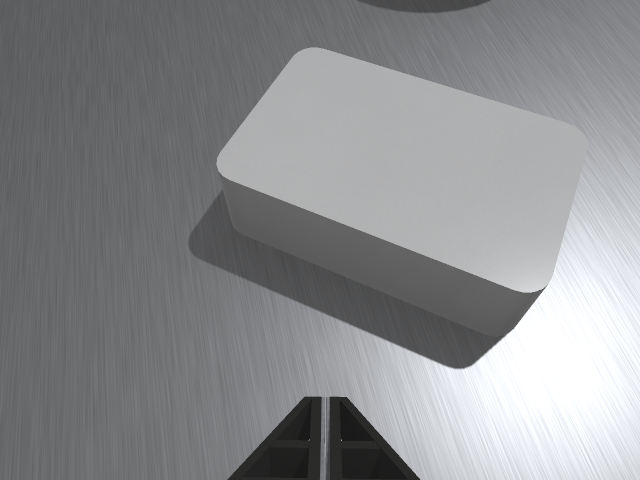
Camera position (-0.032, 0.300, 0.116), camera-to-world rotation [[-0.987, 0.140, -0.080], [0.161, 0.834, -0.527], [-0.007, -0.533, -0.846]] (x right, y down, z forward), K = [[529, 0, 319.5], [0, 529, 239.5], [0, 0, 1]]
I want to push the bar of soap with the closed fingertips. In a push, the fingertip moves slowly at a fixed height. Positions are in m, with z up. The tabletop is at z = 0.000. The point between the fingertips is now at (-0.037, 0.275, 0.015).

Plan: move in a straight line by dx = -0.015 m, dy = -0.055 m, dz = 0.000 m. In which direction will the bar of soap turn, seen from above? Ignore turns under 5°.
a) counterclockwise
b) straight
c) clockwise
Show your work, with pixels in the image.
The push goes from (325, 414) to (346, 175).
In the image, it goes mostly up.
The center of mass is at (398, 180). Projected to the push's height, it's at (399, 171).
The push's line passes left of the center of mass.
Pushing up, left of the center of mass, turns it clockwise.
Answer: c
